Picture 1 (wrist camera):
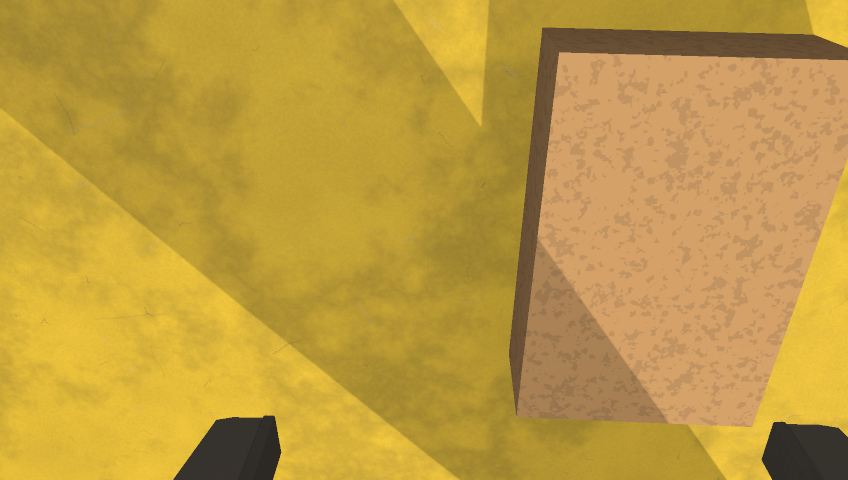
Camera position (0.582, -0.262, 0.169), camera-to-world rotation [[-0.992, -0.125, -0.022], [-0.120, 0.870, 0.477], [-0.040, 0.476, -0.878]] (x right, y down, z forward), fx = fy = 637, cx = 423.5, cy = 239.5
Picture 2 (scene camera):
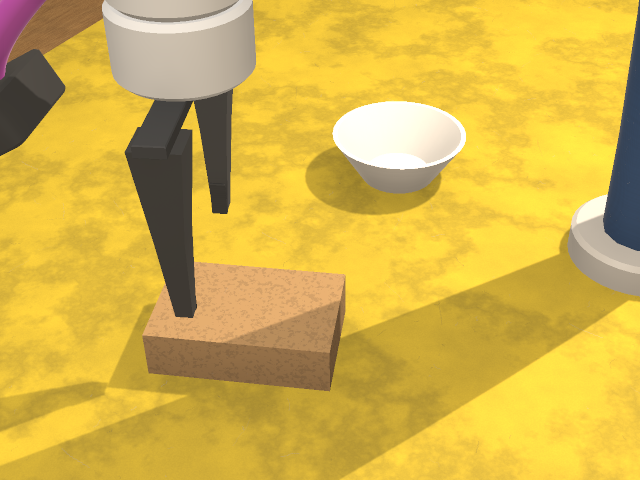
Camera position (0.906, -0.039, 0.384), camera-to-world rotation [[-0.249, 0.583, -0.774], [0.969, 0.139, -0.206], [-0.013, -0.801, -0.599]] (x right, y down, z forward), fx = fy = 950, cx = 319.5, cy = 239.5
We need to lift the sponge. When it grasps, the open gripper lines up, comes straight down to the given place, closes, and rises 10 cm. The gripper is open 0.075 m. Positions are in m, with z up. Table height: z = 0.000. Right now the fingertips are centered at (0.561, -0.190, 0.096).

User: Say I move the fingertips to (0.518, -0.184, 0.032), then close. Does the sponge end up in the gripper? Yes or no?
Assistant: No
